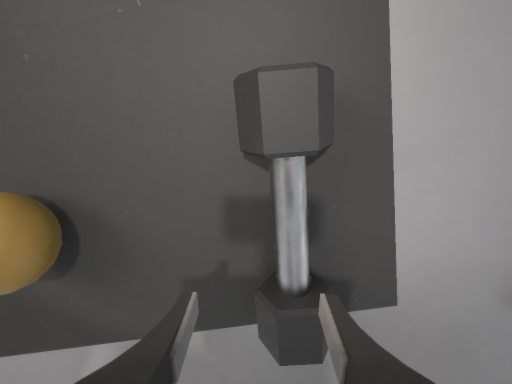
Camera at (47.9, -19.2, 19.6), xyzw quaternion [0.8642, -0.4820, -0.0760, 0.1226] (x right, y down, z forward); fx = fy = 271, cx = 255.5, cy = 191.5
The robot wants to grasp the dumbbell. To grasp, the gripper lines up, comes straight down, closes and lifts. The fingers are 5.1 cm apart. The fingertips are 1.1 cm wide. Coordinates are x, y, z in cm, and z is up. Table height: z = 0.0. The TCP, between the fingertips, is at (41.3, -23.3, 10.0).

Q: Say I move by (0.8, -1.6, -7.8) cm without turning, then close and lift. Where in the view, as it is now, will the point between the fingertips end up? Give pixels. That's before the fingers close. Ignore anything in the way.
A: (284, 229)

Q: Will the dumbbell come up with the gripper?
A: Yes.

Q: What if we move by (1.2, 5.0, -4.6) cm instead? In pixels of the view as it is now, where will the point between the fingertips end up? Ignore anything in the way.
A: (192, 189)

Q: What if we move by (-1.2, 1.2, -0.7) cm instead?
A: (221, 300)

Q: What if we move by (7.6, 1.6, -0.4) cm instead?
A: (332, 122)

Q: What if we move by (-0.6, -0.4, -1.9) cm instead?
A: (260, 289)

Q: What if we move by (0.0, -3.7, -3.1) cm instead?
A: (315, 294)

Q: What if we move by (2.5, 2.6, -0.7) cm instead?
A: (235, 219)

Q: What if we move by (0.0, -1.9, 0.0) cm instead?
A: (296, 321)

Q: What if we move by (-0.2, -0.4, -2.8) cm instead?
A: (262, 272)
